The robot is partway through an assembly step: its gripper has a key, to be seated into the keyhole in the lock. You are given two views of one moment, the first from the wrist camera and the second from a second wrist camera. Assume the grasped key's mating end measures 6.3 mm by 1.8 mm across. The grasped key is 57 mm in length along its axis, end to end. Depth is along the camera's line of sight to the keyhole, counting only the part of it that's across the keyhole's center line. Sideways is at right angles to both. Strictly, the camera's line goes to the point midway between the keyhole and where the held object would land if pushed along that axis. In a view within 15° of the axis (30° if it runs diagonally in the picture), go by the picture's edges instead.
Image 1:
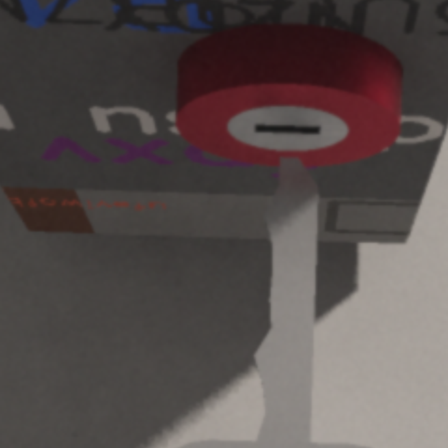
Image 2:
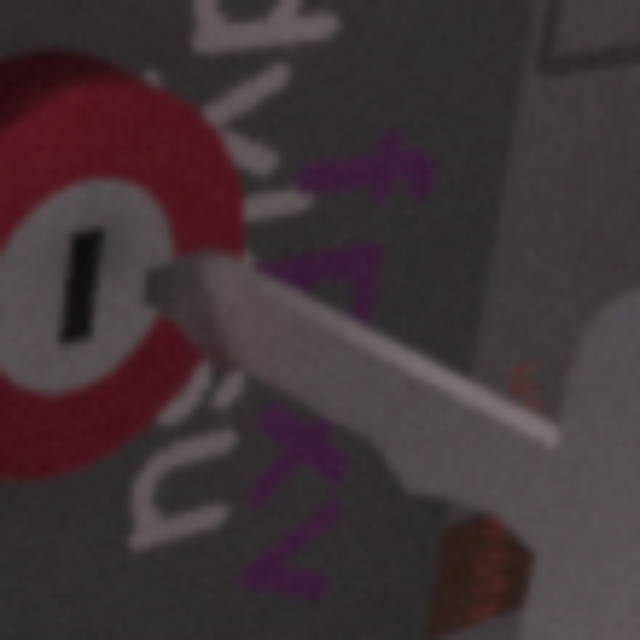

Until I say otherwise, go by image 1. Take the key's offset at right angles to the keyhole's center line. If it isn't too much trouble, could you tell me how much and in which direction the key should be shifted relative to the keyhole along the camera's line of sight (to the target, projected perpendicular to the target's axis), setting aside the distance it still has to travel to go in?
3.6 mm toward the camera
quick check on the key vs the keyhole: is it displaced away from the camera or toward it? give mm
away from the camera, 3.6 mm
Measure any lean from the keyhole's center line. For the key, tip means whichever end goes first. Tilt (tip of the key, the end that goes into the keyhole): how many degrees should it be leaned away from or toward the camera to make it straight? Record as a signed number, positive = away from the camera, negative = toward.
2°
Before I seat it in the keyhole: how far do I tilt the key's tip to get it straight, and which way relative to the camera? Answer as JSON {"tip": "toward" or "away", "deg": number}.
{"tip": "away", "deg": 2}
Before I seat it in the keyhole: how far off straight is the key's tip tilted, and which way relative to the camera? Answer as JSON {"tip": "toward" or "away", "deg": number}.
{"tip": "toward", "deg": 2}
